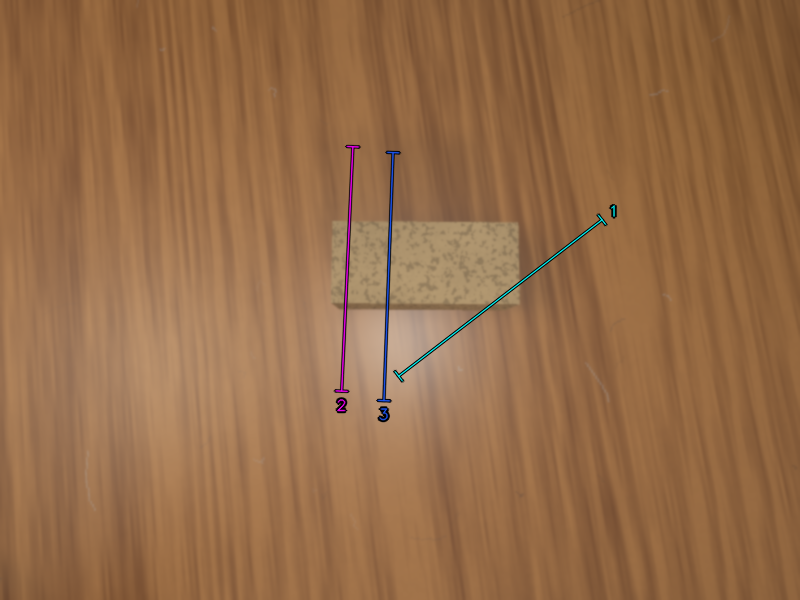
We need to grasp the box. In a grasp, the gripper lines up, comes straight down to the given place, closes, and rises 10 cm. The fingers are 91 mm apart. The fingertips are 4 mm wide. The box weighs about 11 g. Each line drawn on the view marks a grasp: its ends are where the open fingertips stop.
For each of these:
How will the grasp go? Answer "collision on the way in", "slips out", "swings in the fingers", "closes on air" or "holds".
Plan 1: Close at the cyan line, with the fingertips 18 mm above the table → slips out
